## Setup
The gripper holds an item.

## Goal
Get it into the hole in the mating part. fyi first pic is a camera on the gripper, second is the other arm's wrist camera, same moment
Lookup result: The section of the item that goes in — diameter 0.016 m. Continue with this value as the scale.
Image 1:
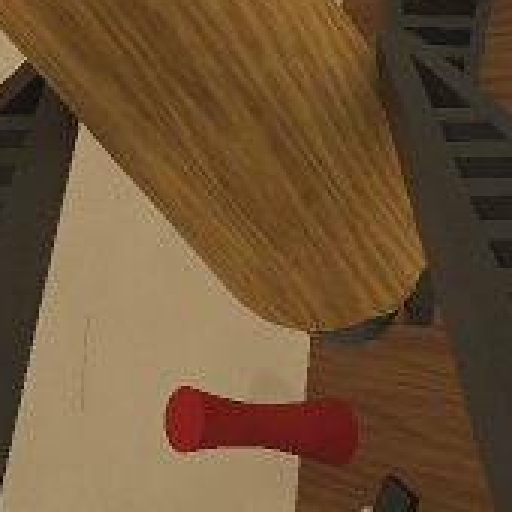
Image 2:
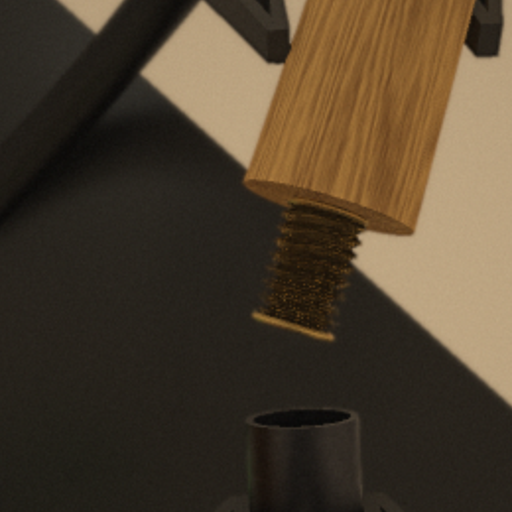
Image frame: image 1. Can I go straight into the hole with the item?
Not yet. Swing the item's back end 19° right and 6° farther from the camera, pivoting on its tip. Move the item 3.0 mm left and 10.7 mm farther from the camera. Then guide it straight in.
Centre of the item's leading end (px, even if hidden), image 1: (368, 261)
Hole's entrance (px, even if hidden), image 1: (352, 225)
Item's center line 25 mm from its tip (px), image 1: (314, 191)
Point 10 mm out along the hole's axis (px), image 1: (356, 197)
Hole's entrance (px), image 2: (301, 417)
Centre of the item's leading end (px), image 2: (292, 330)
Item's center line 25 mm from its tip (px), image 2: (331, 198)
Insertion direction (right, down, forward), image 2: [0.05, 1.00, 0.05]
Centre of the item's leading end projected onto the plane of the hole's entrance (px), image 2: (295, 406)
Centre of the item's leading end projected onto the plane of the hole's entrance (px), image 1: (362, 299)
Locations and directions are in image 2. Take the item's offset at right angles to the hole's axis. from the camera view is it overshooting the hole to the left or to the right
to the left
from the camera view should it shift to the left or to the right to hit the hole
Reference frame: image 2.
to the right
